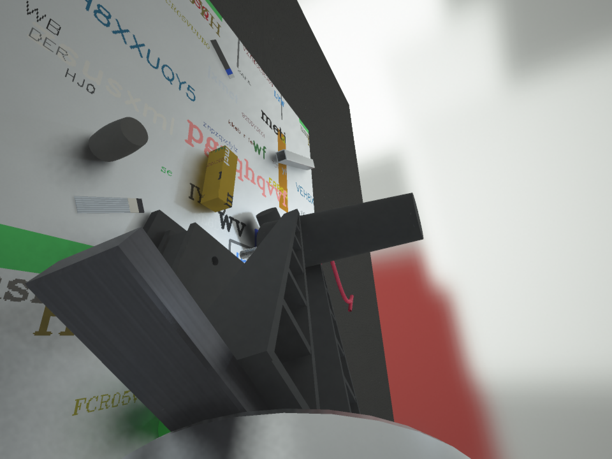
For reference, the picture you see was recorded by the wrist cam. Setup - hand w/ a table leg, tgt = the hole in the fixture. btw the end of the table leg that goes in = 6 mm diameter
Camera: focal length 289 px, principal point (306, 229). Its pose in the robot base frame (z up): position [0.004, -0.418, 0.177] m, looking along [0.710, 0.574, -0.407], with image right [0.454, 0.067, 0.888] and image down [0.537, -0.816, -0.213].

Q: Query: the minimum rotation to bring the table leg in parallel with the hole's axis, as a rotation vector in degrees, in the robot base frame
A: [0, 0, 0]
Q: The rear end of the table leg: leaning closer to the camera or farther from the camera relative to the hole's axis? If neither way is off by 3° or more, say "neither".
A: neither
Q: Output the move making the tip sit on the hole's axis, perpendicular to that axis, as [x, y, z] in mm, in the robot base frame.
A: [0.0, 0.0, 0.0]
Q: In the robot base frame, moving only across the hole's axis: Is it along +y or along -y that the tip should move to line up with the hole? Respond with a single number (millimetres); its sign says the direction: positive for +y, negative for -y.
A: 0
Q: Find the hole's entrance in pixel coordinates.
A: (215, 260)
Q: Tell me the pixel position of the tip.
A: (242, 254)
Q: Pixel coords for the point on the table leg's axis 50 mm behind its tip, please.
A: (310, 239)
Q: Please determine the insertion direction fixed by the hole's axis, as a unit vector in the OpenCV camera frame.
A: [-0.89, 0.21, 0.41]
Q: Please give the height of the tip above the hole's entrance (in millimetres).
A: 23 mm
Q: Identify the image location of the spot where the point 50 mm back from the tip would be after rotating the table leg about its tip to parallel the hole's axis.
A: (310, 239)
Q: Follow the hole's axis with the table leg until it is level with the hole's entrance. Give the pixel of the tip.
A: (215, 260)
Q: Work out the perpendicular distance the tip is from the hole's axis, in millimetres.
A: 0 mm
